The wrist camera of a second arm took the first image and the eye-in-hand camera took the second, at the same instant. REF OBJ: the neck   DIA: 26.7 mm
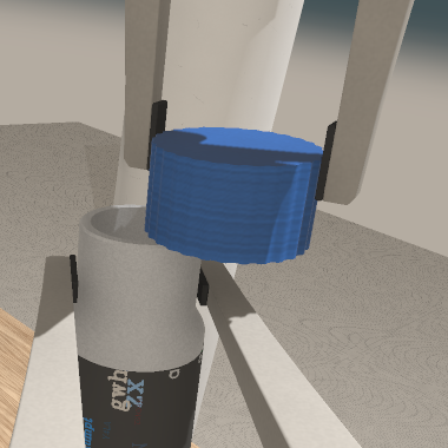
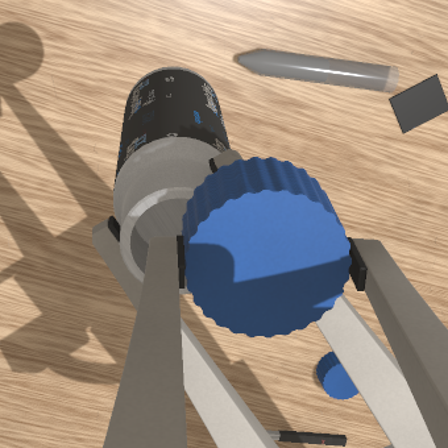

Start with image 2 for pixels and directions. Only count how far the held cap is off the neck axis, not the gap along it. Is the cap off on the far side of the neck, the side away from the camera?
No
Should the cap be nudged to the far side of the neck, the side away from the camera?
Yes
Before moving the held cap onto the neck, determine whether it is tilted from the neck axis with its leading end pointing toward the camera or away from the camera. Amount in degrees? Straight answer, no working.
0 degrees
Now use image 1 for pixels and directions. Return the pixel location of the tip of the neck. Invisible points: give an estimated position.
[141, 223]
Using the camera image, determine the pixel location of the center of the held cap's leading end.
[224, 233]
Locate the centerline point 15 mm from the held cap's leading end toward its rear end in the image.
[234, 162]
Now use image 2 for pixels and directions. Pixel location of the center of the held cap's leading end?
[256, 227]
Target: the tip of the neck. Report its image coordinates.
[179, 243]
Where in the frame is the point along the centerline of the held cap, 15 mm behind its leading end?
[265, 258]
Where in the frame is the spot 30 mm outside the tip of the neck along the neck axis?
[182, 313]
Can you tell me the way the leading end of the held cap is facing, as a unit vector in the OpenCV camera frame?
[0.03, -0.42, 0.91]
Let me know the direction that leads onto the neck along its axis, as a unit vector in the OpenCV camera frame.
[0.03, -0.42, 0.91]
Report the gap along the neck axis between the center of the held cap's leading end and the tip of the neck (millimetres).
0 mm
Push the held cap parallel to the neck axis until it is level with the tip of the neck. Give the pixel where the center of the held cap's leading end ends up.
[256, 227]
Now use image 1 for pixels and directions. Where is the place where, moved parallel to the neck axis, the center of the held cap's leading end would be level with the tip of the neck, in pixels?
[224, 234]
